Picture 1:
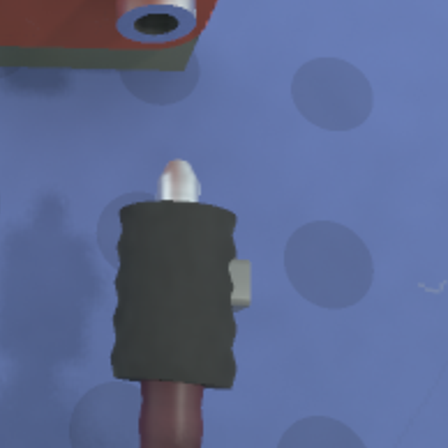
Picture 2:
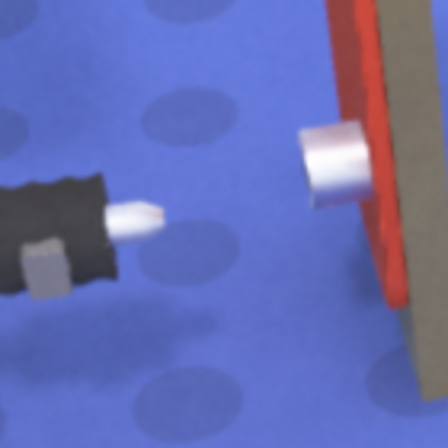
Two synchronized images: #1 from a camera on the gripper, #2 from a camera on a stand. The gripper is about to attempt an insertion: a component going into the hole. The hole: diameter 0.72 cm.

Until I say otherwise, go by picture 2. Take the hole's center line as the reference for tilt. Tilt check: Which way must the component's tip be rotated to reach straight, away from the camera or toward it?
The tip must be rotated 3° away from the camera.
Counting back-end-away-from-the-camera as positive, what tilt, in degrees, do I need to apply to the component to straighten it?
-3 degrees
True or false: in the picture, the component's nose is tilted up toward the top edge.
False
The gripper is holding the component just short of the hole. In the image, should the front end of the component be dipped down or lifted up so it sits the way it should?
up
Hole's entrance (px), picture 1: (156, 24)
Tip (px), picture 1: (178, 163)
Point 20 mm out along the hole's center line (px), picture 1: (159, 135)
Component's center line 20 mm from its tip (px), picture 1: (174, 289)
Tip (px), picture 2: (163, 218)
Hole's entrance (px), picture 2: (306, 170)
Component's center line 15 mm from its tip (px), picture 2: (69, 231)
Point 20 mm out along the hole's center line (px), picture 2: (183, 192)
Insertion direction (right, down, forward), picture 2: [0.95, -0.18, 0.24]
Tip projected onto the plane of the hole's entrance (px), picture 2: (311, 192)
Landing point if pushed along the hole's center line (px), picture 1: (173, 31)
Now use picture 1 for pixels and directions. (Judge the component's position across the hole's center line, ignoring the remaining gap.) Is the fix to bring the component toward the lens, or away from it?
Toward the lens, 2.7 mm.
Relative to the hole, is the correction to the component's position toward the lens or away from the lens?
Toward the lens
